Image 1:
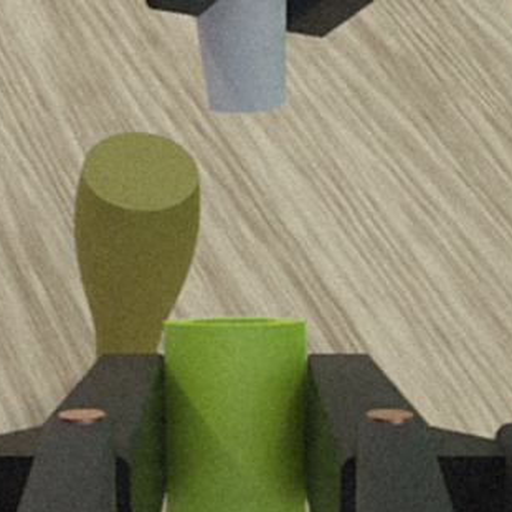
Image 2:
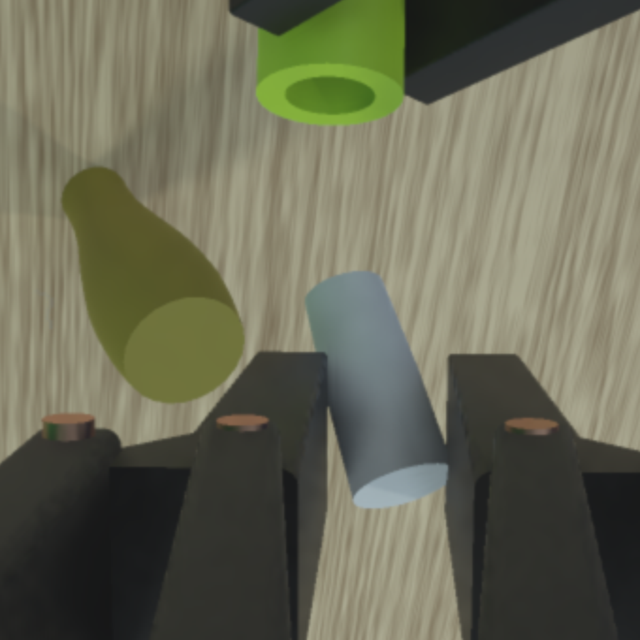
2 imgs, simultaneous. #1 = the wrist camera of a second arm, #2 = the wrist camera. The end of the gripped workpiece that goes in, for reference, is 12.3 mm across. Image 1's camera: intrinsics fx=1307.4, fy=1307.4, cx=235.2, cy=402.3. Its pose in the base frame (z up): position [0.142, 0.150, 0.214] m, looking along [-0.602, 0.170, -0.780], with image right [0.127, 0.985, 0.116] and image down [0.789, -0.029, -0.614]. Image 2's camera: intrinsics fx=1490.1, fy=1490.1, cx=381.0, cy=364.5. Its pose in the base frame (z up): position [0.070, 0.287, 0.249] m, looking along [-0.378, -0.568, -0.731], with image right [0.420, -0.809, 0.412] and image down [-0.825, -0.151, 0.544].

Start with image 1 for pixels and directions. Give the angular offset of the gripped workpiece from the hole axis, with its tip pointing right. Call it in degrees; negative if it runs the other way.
5
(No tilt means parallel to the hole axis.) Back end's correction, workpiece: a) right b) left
a
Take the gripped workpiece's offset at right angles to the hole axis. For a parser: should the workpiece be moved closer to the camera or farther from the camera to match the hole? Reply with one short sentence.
It should be moved farther from the camera.
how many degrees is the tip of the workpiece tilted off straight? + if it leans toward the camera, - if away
-19°
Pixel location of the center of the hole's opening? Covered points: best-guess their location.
(234, 321)
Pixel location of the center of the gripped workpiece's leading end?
(247, 103)
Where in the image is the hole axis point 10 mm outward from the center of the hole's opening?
(233, 250)
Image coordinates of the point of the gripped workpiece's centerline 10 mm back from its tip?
(241, 28)
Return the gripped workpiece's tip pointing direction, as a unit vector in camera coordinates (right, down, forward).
[0.09, 0.90, 0.43]
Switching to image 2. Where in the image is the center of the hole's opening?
(330, 96)
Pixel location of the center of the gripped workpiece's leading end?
(343, 292)
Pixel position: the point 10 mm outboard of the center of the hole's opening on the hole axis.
(328, 164)
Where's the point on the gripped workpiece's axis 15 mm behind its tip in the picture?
(375, 394)
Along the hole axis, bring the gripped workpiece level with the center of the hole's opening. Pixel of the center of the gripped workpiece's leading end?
(347, 79)
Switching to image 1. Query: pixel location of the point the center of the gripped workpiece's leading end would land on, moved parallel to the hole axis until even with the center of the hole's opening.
(249, 323)
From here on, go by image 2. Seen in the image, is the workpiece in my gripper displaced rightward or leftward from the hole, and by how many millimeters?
Rightward, 2.3 mm
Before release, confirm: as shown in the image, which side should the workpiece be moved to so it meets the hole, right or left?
Left
